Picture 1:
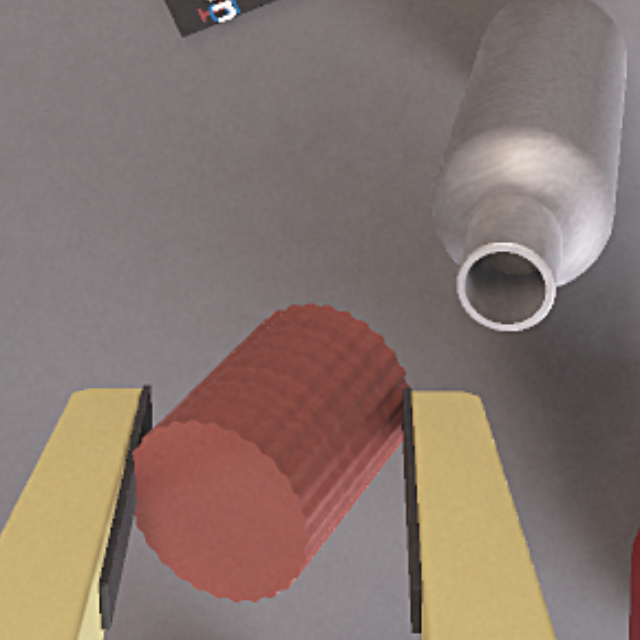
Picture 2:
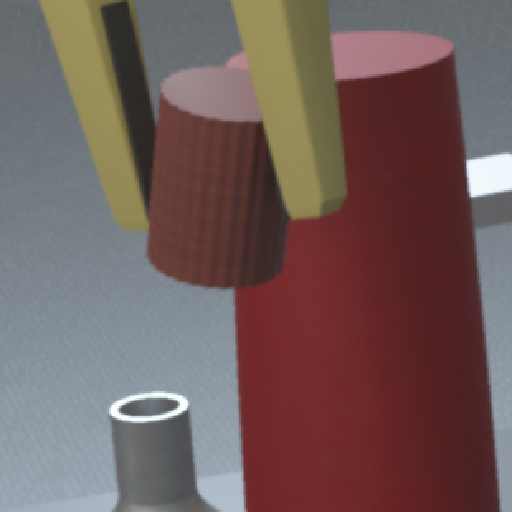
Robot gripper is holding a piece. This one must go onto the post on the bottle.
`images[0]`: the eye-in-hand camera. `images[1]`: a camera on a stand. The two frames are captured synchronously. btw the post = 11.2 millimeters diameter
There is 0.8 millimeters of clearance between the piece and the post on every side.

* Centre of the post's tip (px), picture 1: (505, 288)
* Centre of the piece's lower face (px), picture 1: (327, 386)
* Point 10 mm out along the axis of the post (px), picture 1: (495, 331)
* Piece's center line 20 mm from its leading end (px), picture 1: (234, 491)
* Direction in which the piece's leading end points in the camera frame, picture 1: [0.42, -0.32, 0.85]
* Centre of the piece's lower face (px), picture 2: (215, 258)
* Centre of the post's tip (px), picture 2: (148, 406)
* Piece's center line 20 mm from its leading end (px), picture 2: (228, 119)
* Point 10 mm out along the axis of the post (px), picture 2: (142, 339)
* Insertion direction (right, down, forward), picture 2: [0.10, 0.94, 0.33]
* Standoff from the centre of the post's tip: 2.38 cm
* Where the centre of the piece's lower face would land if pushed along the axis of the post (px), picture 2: (230, 425)
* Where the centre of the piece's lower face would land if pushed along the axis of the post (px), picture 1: (368, 277)
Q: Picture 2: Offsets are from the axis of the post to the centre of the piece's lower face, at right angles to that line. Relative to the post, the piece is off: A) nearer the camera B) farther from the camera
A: A
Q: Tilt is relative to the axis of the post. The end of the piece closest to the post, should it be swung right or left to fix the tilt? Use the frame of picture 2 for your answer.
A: It should be swung right.
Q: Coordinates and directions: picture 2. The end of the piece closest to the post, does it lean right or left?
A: It leans left.
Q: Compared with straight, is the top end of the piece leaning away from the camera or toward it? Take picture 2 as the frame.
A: Toward
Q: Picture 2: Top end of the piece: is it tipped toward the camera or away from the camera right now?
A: toward
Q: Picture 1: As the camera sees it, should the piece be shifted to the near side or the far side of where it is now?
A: the near side
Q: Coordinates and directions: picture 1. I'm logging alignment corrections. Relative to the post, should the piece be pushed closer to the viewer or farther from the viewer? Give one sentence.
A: It should be pushed closer to the viewer.
